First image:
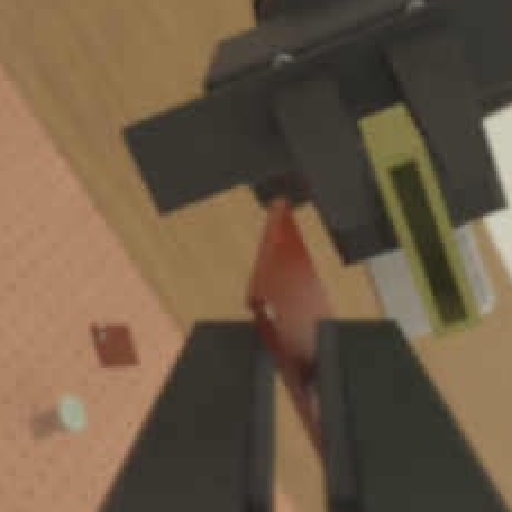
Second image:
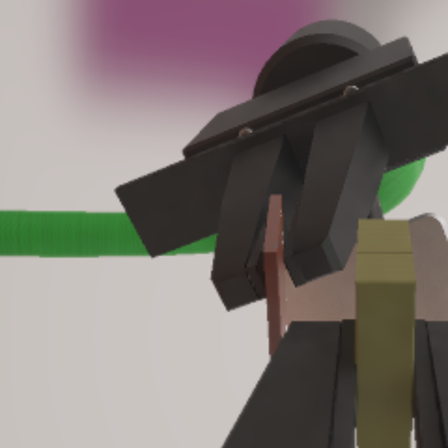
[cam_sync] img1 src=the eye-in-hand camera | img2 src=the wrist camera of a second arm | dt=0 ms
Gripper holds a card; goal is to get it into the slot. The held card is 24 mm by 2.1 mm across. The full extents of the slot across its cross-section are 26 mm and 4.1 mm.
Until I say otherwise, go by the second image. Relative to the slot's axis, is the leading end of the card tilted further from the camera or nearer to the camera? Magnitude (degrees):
nearer, 1°
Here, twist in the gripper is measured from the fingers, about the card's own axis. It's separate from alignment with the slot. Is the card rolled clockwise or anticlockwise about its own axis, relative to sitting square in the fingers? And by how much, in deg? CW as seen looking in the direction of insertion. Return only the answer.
anticlockwise, 22°
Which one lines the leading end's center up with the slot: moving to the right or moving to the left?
right
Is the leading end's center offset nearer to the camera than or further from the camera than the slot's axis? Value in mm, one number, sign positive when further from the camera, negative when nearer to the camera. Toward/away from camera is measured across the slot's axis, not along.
5.0
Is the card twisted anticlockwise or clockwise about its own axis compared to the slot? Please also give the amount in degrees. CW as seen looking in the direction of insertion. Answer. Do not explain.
anticlockwise, 1°
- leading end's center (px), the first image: (310, 272)
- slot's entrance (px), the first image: (429, 247)
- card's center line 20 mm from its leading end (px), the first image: (301, 337)
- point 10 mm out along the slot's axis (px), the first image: (440, 274)
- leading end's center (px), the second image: (274, 323)
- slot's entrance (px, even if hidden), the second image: (382, 309)
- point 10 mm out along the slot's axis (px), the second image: (382, 284)
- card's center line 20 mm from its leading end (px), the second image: (277, 277)
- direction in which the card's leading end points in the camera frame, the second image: [0.09, 0.44, -0.90]
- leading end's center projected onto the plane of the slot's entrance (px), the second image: (273, 324)
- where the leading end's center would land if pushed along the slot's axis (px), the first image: (310, 271)
